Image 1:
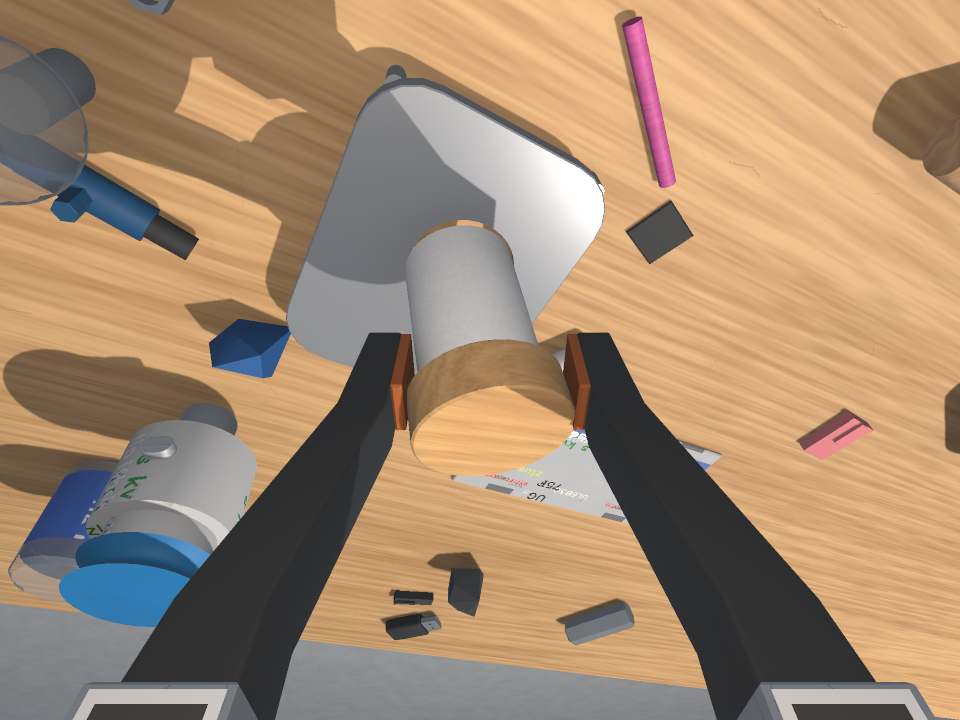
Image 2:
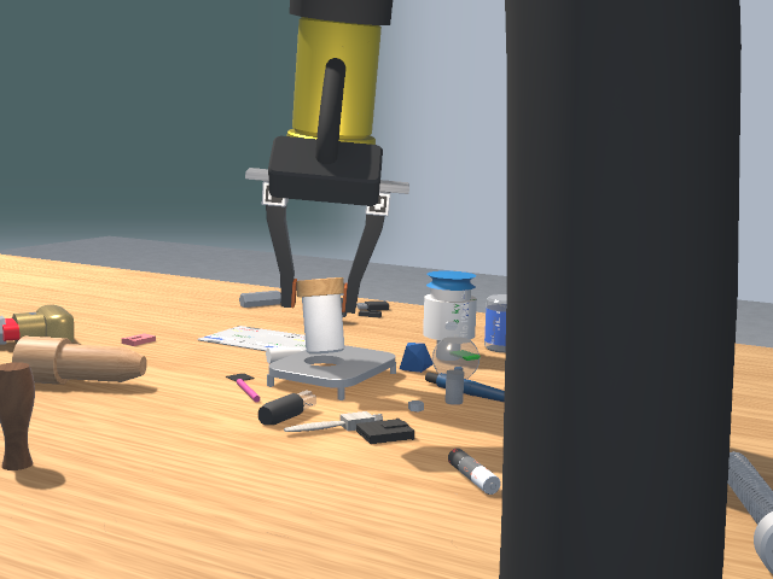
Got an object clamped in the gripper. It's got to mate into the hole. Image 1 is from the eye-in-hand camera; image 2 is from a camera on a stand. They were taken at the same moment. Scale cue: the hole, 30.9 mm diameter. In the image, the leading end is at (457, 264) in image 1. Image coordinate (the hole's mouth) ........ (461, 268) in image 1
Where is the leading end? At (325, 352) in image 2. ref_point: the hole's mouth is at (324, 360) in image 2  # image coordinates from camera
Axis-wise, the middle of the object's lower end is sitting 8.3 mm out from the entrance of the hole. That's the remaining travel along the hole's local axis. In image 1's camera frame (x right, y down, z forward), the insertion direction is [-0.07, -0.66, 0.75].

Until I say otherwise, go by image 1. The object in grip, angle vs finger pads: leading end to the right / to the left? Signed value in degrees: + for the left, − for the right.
10

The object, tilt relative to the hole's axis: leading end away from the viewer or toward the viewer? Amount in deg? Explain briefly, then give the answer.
Leading end at (457, 264)
50 mm back along its center line: (490, 417)
If it were straight, that would be at (466, 393)
The difference has a component of 28.6 px away from the viewer
At about 3.27 px/mm, that's 28.6 / 3.27 = 8.7 mm
Its back end leans asin(8.7 / 50) = 10° that way, so its leading end points toward the viewer
Answer: 10° toward

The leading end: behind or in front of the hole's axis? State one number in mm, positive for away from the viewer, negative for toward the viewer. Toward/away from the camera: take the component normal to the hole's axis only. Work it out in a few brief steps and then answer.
Image 1: leading end at (457, 264), hole at (461, 268)
Image 2: leading end at (325, 352), hole at (324, 360)
Let g be the gap along the axis, d the offset away from image 1's camera, and s the offset to the right in image 1
s ≈ -1.1 mm
In image 1 it looks -1.2 mm out along the axis: 0.53 g + 0.85 d + 0.01 s = -1.2
In image 2 it looks 6.4 mm out along the axis: 0.97 g + 0.26 d = 6.4
Solving: g = 8.4 mm, d = -6.6 mm
Answer: -6.6

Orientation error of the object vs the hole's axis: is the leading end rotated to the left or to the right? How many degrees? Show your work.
Leading end at (457, 264)
50 mm back along its center line: (490, 417)
If it were straight, that would be at (466, 393)
The difference has a component of 23.4 px to the right
At about 4.74 px/mm, that's 23.4 / 4.74 = 4.9 mm
Its back end leans asin(4.9 / 50) = 6° that way, so its leading end points to the left
Answer: 6° left
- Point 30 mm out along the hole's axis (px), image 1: (466, 332)
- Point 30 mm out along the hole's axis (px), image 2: (324, 322)
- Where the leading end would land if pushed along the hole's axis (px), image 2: (325, 362)
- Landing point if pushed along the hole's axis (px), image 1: (456, 248)
